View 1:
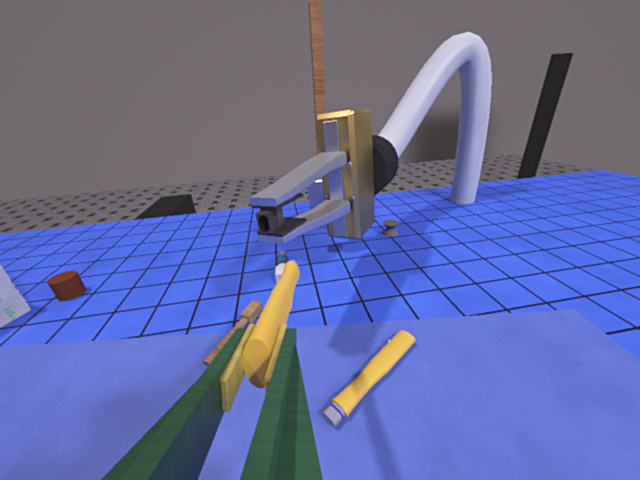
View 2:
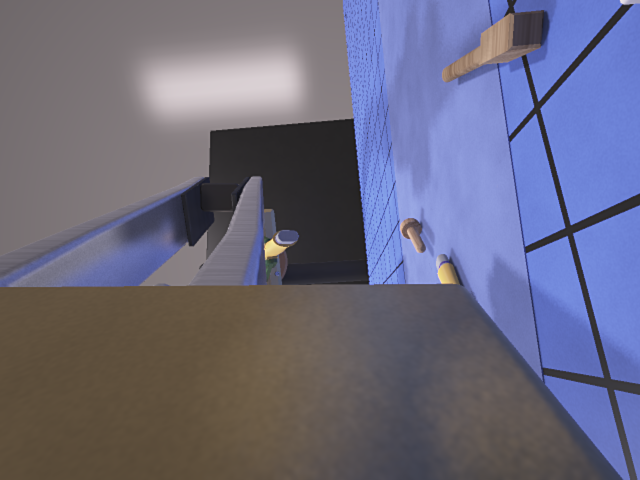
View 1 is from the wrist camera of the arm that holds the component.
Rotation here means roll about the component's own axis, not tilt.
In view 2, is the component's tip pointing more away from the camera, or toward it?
toward
